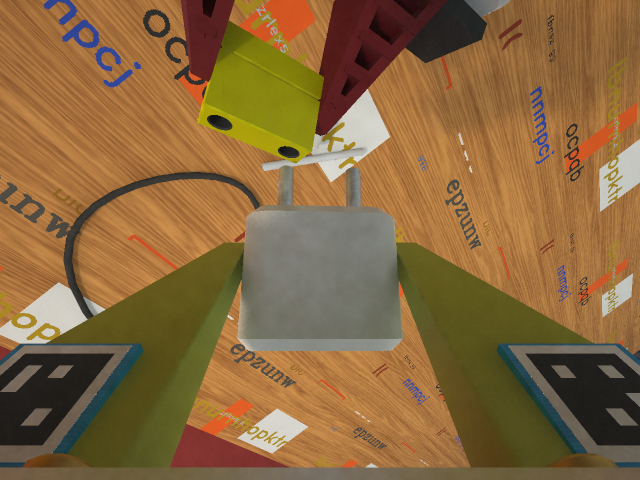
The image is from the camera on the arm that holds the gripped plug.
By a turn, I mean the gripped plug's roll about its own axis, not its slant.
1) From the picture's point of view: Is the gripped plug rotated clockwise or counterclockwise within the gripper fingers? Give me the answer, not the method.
clockwise

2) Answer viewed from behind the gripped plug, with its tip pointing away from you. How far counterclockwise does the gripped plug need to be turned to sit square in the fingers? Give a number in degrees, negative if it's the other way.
2.9

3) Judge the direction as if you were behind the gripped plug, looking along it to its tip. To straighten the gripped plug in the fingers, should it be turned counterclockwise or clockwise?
counterclockwise
